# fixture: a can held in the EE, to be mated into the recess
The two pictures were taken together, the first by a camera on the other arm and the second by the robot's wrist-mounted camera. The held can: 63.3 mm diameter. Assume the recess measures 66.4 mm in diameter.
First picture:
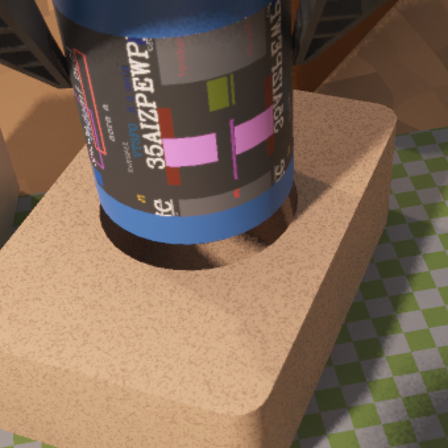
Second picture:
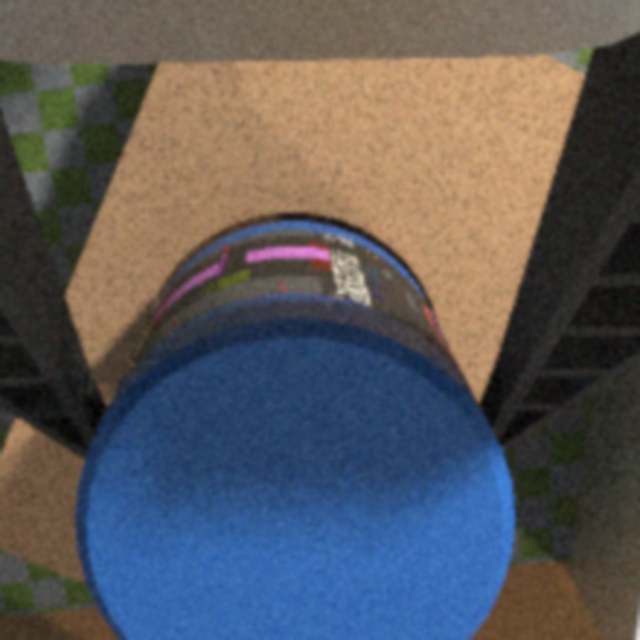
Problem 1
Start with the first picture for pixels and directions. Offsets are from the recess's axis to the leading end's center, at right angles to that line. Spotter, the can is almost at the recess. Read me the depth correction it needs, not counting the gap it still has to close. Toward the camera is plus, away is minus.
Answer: -1.4 mm
